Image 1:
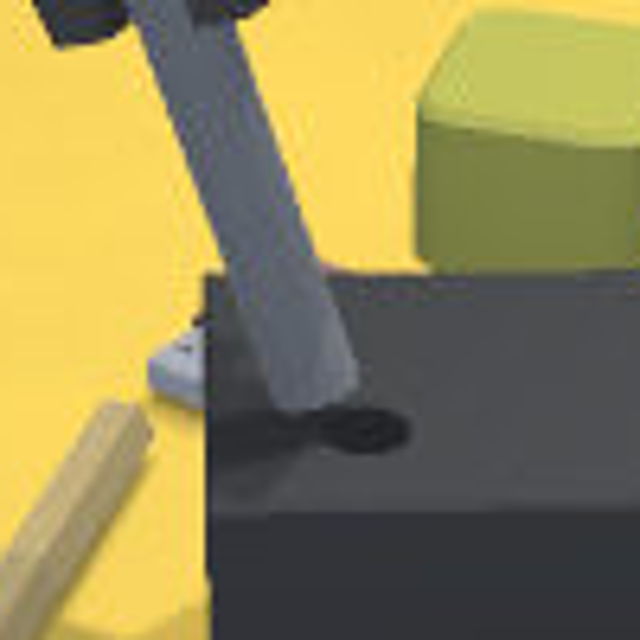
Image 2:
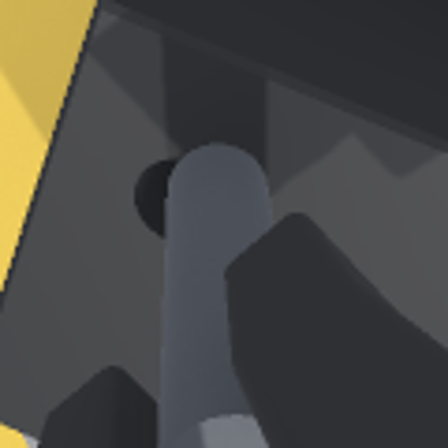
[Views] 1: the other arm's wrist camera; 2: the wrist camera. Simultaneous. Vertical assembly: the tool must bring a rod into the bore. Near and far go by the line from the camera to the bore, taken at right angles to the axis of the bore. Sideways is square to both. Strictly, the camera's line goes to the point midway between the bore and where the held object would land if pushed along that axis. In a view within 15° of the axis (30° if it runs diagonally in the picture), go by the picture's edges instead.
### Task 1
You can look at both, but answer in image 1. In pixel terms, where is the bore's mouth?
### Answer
(365, 430)

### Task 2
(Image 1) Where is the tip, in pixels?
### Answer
(317, 390)

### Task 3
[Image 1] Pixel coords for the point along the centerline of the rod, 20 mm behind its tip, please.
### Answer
(257, 222)

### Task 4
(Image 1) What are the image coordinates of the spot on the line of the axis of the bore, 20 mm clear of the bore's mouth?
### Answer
(366, 267)

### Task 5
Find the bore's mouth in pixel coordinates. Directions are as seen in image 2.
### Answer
(182, 202)

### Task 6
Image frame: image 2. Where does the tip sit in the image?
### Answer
(217, 192)

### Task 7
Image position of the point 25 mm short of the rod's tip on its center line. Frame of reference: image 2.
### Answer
(223, 287)

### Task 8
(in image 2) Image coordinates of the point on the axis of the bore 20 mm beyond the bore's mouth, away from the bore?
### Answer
(126, 318)

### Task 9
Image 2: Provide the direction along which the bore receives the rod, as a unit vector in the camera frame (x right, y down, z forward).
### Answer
[0.25, -0.43, 0.87]

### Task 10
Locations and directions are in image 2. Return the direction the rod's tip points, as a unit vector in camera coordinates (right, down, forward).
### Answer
[0.00, -0.21, 0.98]

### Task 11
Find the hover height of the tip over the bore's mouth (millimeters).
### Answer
3.4

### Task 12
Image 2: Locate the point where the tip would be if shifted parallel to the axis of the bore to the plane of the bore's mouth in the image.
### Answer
(225, 174)

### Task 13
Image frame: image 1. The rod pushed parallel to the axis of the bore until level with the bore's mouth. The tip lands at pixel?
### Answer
(317, 417)

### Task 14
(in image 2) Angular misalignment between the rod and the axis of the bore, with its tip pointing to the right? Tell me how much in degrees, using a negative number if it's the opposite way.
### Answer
-8

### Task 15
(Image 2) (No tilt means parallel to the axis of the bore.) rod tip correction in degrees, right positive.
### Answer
8

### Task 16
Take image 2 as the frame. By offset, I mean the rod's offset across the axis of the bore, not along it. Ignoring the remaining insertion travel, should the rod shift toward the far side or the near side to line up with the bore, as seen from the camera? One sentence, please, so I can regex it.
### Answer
It should shift toward the far side.

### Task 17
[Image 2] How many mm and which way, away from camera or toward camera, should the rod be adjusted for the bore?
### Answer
5.2 mm away from the camera.

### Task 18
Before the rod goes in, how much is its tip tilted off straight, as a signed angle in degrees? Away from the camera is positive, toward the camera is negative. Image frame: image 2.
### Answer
+18°

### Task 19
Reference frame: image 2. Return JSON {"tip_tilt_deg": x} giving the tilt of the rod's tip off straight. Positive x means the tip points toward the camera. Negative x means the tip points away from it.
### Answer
{"tip_tilt_deg": -18}
